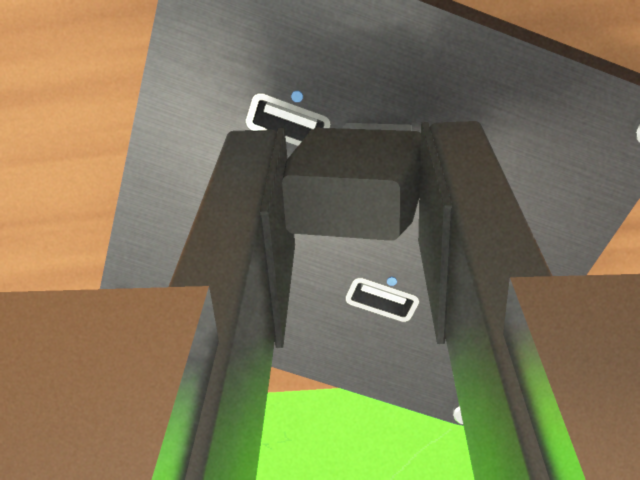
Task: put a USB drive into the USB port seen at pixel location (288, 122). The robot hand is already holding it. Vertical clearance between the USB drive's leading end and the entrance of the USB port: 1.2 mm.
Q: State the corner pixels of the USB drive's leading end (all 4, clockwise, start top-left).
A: (345, 122), (412, 124), (411, 148), (346, 146)

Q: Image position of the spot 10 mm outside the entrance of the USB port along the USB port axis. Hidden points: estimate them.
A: (280, 144)

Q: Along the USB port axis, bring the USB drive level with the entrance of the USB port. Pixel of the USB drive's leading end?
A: (378, 133)

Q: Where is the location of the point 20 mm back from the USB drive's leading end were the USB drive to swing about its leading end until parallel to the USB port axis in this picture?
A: (377, 184)

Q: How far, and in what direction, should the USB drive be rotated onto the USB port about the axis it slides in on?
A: 22 degrees clockwise

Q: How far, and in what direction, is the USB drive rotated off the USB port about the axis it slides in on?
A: 22 degrees counterclockwise

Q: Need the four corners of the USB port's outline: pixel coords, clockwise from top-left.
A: (258, 98), (325, 122), (316, 146), (251, 123)

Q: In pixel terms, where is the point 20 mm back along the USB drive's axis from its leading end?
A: (357, 176)

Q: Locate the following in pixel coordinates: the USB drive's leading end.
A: (378, 135)

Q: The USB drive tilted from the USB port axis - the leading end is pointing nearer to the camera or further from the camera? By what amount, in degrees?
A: 2° further

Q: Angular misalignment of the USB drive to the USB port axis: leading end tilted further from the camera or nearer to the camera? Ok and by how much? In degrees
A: 2° further

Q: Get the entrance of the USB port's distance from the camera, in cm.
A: 12.1 cm

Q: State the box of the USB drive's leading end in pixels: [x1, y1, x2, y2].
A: [345, 122, 412, 148]
